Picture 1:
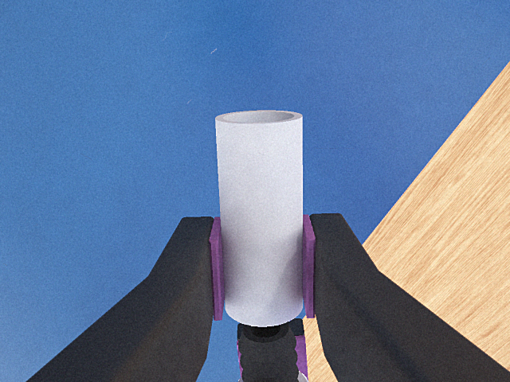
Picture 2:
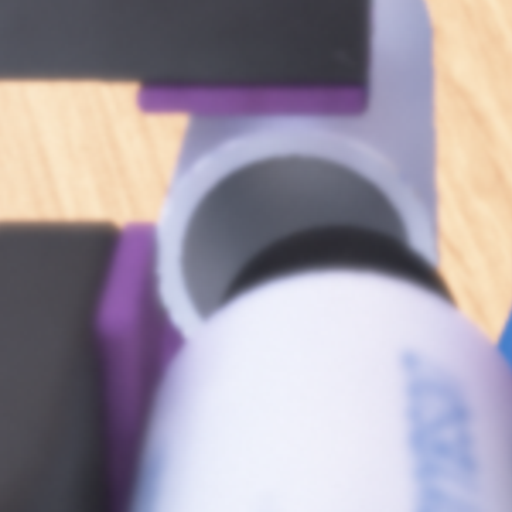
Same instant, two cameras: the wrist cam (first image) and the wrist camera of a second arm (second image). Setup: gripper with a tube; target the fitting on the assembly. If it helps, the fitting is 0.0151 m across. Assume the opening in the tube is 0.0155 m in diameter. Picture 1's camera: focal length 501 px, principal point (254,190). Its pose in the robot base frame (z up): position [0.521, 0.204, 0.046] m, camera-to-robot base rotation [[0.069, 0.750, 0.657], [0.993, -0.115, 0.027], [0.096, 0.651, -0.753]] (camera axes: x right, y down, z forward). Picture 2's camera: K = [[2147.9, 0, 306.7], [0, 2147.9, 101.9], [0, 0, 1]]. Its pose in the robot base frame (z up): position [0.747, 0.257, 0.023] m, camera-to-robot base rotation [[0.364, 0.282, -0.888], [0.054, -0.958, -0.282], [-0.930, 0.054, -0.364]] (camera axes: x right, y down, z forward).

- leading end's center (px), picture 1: (263,305)
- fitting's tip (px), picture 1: (265,328)
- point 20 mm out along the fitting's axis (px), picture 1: (258,258)
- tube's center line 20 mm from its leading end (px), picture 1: (261,229)
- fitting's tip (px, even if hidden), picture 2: (338,314)
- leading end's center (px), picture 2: (296,262)
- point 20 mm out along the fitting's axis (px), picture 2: (337,206)
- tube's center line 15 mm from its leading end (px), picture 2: (306,176)
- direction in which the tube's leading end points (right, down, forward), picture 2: [-0.05, 0.35, -0.94]
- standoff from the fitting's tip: 8 mm
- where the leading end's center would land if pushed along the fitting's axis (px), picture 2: (294,311)
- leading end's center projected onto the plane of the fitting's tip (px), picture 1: (266,335)
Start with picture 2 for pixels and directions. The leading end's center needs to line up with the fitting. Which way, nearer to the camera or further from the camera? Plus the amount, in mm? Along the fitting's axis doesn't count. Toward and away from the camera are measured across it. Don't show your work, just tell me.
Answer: 0 mm
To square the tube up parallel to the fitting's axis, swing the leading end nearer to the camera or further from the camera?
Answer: nearer
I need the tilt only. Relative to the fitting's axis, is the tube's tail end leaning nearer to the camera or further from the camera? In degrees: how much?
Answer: 4° nearer
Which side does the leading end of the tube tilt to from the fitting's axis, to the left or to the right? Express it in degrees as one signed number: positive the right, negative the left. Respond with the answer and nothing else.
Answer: -2
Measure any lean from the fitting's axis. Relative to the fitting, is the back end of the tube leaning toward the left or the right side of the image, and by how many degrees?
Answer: Toward the right side, 2 degrees
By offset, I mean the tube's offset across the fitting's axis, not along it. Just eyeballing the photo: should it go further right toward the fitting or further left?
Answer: It should go further right.
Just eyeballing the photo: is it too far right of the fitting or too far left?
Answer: It's too far left.
